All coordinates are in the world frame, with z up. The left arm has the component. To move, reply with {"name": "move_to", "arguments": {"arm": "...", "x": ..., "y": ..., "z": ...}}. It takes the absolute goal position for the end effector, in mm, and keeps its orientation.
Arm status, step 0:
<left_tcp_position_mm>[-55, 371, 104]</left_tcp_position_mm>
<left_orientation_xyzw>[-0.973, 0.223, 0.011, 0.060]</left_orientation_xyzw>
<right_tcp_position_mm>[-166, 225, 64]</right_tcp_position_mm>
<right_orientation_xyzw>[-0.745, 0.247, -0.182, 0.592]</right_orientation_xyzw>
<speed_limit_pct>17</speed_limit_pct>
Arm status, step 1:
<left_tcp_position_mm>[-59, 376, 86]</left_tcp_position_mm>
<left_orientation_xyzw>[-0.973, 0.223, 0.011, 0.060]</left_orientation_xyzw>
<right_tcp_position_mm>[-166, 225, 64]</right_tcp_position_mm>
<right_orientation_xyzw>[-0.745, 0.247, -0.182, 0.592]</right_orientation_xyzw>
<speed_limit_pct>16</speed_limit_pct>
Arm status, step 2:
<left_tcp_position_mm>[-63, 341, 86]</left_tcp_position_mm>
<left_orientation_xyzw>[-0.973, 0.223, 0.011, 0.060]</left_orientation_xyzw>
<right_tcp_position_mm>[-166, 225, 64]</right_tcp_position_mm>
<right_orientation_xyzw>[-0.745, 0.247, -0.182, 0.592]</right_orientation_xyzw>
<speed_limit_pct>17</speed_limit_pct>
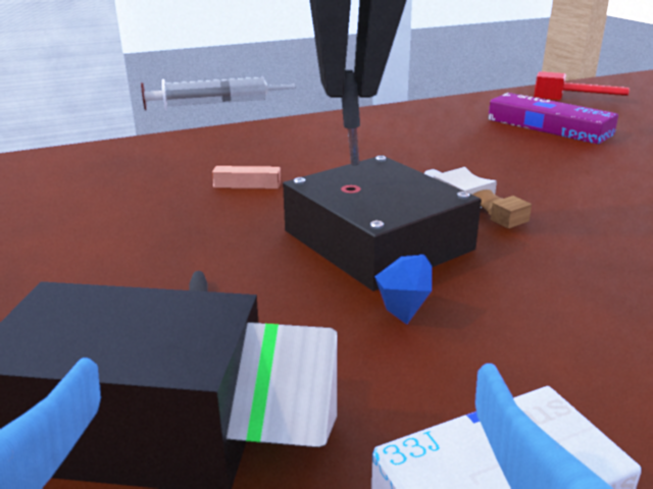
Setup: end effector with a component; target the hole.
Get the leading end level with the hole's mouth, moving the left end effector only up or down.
{"name": "move_to", "arguments": {"arm": "left", "x": -63, "y": 341, "z": 76}}
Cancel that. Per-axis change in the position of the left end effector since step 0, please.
[-8, -30, -18]
